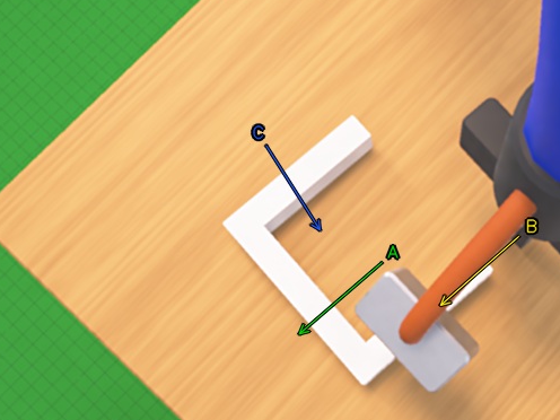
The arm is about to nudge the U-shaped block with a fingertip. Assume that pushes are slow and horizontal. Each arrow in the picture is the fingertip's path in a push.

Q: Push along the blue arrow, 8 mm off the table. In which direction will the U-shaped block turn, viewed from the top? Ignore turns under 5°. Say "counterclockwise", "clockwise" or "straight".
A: straight
